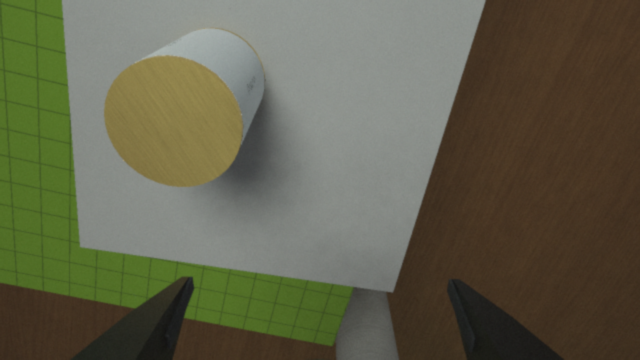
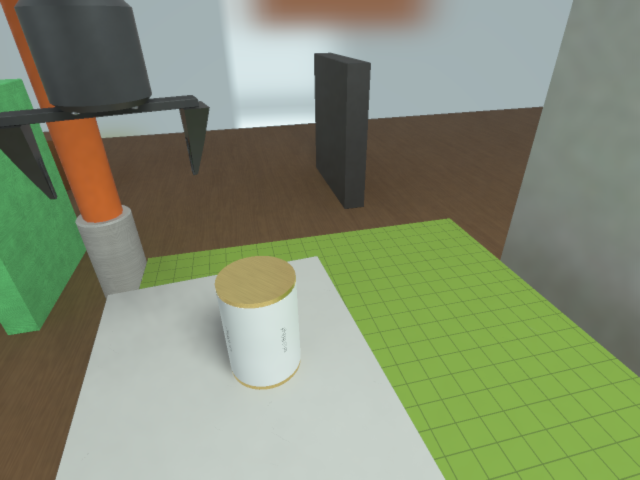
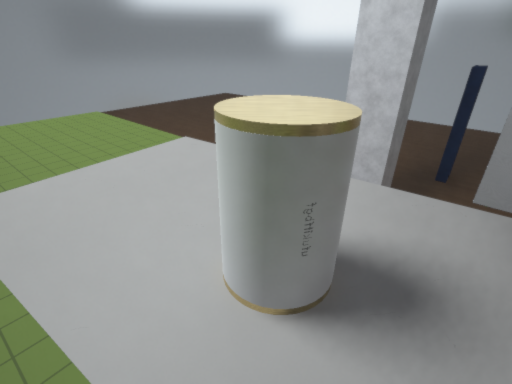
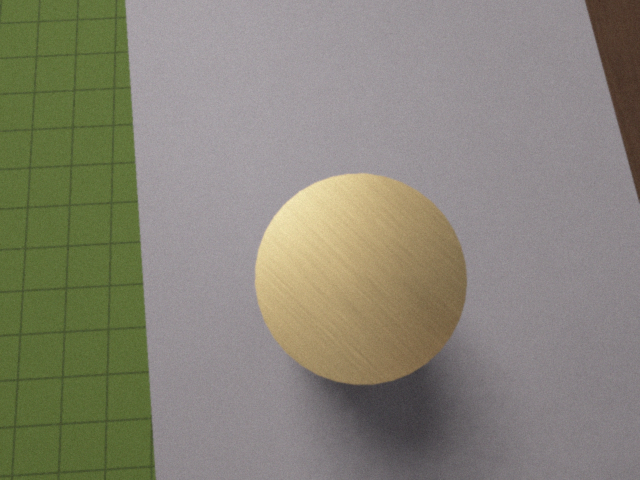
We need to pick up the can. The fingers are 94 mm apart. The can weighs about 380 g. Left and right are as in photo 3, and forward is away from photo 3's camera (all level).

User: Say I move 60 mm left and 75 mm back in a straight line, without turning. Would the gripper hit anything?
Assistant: No
